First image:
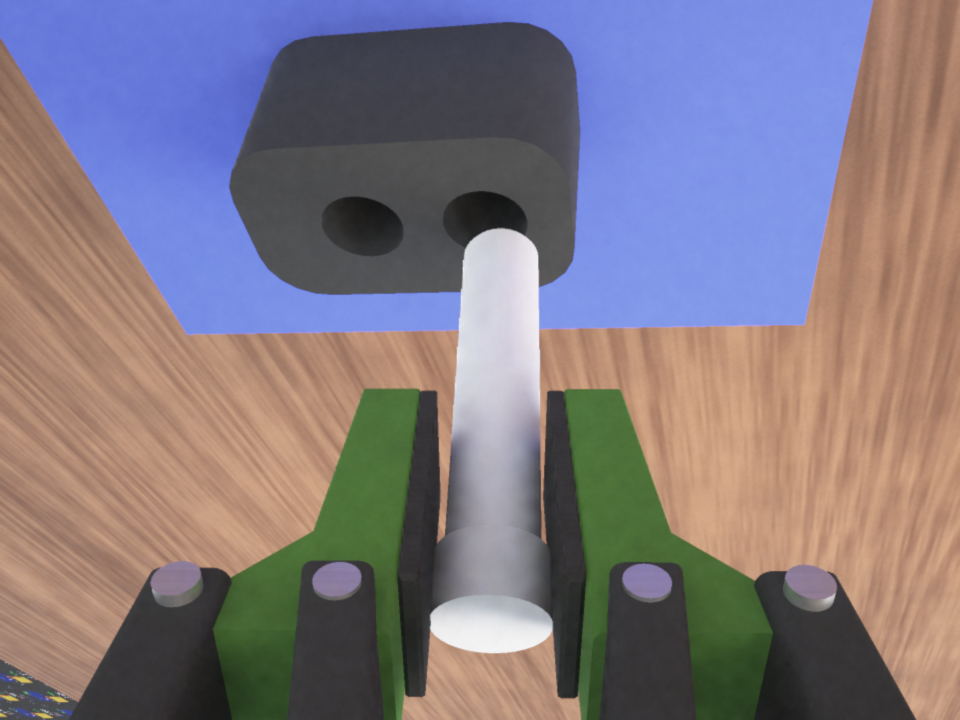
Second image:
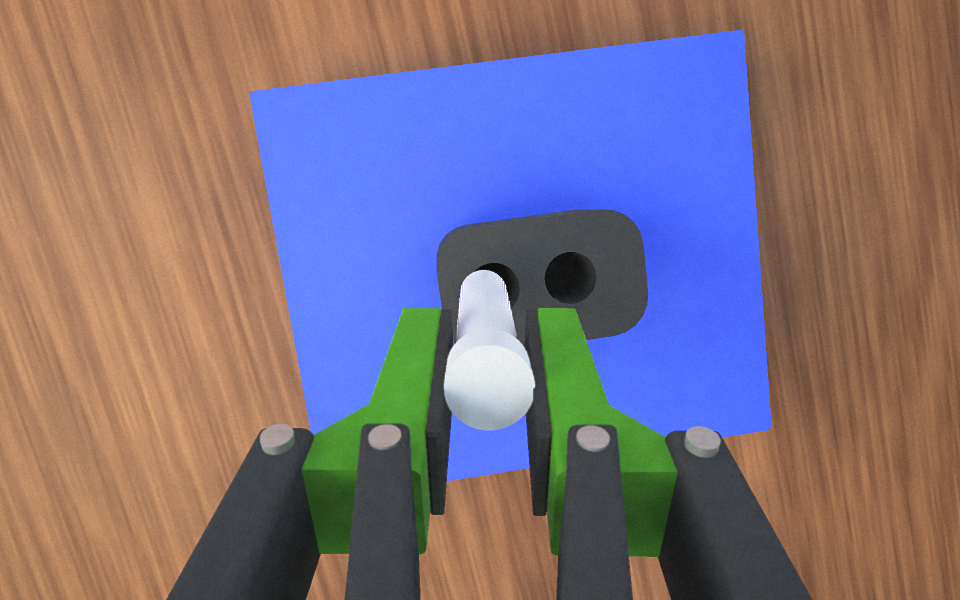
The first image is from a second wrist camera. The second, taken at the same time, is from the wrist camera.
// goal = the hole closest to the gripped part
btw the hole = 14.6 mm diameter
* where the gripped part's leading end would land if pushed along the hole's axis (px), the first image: (504, 224)
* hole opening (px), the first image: (485, 223)
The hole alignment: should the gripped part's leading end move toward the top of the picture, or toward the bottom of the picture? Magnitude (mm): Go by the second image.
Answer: down, 0.2 mm
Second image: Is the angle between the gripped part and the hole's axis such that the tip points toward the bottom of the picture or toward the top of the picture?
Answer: up
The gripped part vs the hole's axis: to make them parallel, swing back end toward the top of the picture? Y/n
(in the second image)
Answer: yes
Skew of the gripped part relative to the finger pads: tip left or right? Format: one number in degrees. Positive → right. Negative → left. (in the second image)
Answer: -1
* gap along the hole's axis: 6.9 mm
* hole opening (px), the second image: (493, 289)
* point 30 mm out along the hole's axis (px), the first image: (466, 364)
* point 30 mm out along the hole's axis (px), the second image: (505, 305)
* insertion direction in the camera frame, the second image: [-0.07, -0.14, 0.99]
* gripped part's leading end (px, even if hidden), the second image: (483, 291)
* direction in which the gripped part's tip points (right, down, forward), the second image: [-0.01, -0.24, 0.97]
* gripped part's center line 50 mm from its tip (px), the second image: (487, 354)
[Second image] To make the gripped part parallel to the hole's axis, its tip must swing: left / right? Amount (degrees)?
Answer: left, 4°
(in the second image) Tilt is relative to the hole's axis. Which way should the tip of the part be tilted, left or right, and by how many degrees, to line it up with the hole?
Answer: Left, 4 degrees
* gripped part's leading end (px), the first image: (501, 254)
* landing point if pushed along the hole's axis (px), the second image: (481, 288)
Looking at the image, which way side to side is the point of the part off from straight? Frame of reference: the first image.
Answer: Left
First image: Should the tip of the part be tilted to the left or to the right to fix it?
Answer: The tip should be tilted to the right.
